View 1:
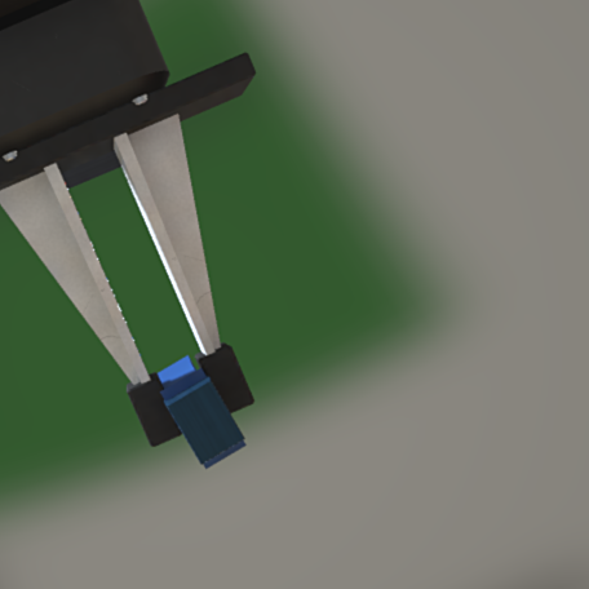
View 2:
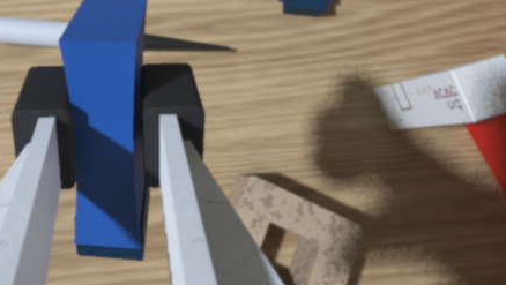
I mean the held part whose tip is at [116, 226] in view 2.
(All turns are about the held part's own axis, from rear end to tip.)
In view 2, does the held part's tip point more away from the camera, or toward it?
Away
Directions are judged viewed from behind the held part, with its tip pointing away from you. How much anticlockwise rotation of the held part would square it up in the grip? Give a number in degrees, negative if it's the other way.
7
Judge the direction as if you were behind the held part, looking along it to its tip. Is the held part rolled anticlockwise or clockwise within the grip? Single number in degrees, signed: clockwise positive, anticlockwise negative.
7
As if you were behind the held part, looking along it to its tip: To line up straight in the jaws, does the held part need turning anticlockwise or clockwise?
Anticlockwise
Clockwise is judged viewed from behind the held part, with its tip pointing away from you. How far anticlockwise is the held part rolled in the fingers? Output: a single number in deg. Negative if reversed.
-7
